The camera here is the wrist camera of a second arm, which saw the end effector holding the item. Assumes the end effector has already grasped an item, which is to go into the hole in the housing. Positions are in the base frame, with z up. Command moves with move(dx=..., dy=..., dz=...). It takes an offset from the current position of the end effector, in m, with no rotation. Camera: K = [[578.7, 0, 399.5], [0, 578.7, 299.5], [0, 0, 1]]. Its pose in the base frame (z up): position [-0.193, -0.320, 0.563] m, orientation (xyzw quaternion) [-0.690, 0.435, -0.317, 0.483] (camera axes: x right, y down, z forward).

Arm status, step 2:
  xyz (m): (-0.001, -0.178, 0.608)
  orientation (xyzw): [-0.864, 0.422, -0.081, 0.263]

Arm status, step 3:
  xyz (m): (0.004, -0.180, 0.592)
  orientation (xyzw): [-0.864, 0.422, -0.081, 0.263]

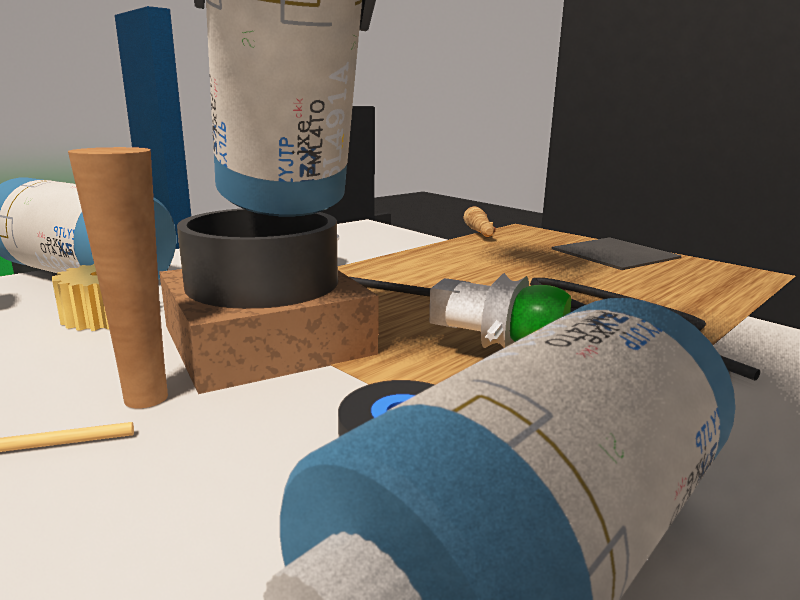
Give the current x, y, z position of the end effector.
(0.004, -0.180, 0.592)
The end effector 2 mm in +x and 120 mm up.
move(dx=0.002, dy=0.000, dz=0.120)
